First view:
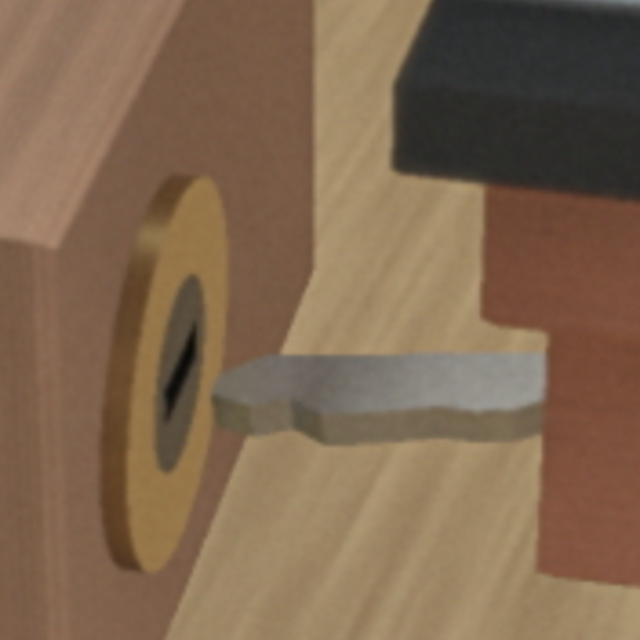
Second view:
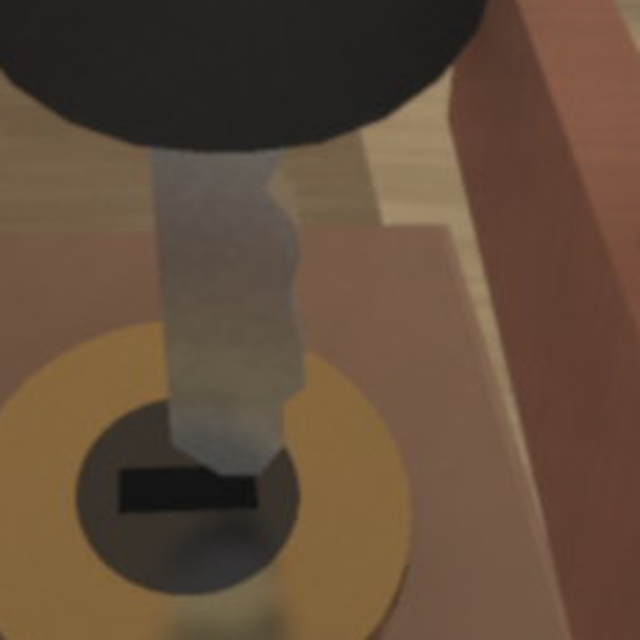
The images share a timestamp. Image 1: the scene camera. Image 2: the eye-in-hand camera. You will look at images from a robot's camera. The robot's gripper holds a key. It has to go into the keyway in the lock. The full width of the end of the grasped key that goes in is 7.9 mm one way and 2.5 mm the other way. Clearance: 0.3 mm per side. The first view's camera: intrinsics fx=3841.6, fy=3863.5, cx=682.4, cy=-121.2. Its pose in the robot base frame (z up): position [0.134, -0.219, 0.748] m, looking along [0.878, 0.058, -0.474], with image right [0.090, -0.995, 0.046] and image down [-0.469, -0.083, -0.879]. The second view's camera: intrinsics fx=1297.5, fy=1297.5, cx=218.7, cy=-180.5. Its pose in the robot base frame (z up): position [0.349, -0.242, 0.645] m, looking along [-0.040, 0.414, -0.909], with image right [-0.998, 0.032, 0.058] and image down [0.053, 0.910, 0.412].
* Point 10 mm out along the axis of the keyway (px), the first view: x=320, y=391
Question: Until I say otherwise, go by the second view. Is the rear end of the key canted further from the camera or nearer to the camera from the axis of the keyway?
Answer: Nearer
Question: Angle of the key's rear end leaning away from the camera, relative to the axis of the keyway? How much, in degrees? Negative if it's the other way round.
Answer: -7
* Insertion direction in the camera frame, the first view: [-0.99, -0.11, 0.10]
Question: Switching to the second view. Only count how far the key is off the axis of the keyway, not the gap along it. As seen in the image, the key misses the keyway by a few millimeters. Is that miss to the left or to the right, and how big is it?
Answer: To the right, 3 mm
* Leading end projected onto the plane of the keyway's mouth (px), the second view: x=238, y=493
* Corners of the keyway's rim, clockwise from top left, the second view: x=118, y=468, x=254, y=463, x=259, y=509, x=118, y=514
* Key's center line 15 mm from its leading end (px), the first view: x=431, y=399
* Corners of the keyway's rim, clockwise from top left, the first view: x=194, y=319, x=195, y=357, x=164, y=428, x=163, y=390
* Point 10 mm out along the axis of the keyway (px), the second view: x=189, y=369
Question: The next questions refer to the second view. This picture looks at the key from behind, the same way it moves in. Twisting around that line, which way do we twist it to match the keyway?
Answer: Counterclockwise.
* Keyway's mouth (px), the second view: x=187, y=488
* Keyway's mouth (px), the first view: x=179, y=373
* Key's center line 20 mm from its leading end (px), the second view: x=231, y=224
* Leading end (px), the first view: x=215, y=400
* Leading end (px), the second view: x=240, y=454
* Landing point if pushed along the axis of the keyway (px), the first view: x=168, y=394
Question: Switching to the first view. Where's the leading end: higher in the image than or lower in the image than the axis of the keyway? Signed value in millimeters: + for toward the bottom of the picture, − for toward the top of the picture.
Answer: 2
